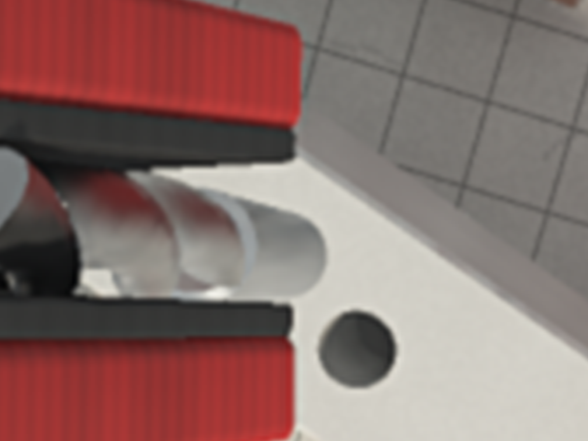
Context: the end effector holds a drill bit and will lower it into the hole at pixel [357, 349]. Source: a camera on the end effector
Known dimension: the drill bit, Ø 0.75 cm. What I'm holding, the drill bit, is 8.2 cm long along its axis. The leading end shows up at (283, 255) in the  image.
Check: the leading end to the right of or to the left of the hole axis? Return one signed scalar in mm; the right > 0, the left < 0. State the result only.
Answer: -0.5
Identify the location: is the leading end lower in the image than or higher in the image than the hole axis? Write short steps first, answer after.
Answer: Leading end at (283, 255), hole at (357, 349)
Gap along the axis ≈ 28.0 mm
Pushed straight in, it lands at (349, 232)
Its miss has a component of 117.3 px toward the top of the picture
Scale that way ≈ 9.75 px/mm
Offset = 117.3 / 9.75 = 12.0 mm
So: Higher
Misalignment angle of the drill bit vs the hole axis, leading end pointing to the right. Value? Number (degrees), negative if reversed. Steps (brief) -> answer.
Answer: Leading end at (283, 255)
50 mm back along its center line: (146, 240)
If it were straight, that would be at (68, 330)
The difference has a component of 78.9 px to the right
At about 18.09 px/mm, that's 78.9 / 18.09 = 4.4 mm
Its back end leans asin(4.4 / 50) = 5° that way, so its leading end points to the left
So: -5
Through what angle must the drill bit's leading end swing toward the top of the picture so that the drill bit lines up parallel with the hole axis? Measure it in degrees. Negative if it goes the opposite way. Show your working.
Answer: Leading end at (283, 255)
50 mm back along its center line: (146, 240)
If it were straight, that would be at (68, 330)
The difference has a component of 89.4 px toward the top of the picture
At about 17.91 px/mm, that's 89.4 / 17.91 = 5.0 mm
Its back end leans asin(5.0 / 50) = 6° that way, so its leading end points toward the bottom of the picture
So: 6
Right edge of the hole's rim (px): (397, 349)
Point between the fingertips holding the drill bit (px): (169, 234)
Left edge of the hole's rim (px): (317, 349)
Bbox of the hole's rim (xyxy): [317, 310, 396, 388]
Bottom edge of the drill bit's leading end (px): (284, 290)
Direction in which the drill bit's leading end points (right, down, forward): [-0.10, -0.02, 0.99]
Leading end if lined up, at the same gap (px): (293, 394)
